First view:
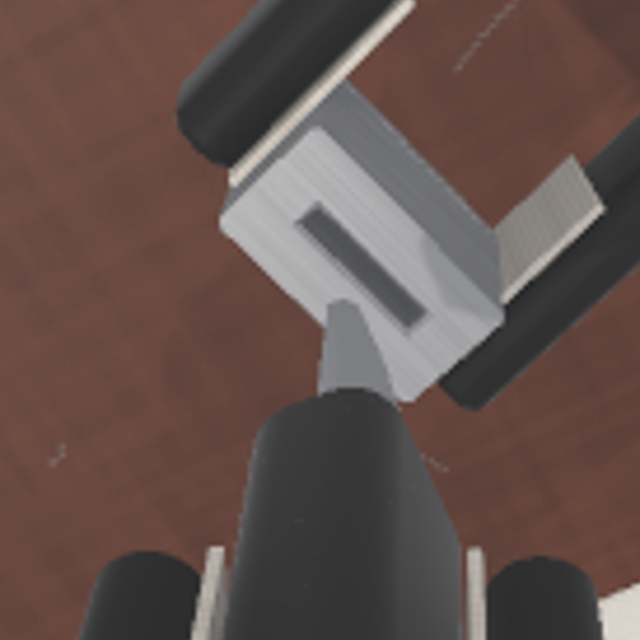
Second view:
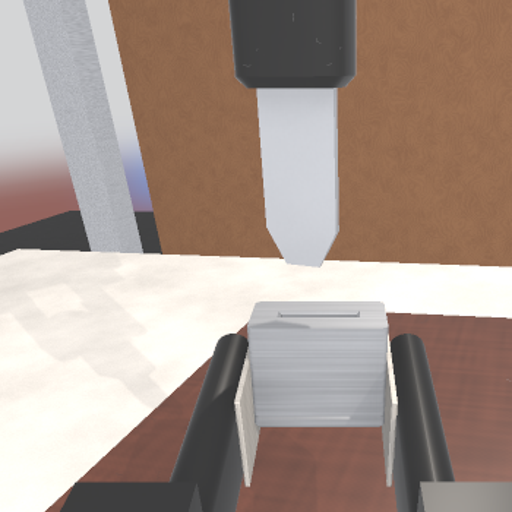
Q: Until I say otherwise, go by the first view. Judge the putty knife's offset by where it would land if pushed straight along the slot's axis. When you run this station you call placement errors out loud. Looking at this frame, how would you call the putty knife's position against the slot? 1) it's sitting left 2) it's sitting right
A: 2
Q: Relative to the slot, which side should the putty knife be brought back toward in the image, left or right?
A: Left
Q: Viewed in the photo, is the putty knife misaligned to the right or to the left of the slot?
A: Right
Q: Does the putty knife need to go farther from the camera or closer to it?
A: Closer to the camera, by 3 mm.
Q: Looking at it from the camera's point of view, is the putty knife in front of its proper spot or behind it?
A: behind
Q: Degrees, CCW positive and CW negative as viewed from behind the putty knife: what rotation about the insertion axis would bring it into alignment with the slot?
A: 21°
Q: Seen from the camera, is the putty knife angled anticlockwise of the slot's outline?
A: No
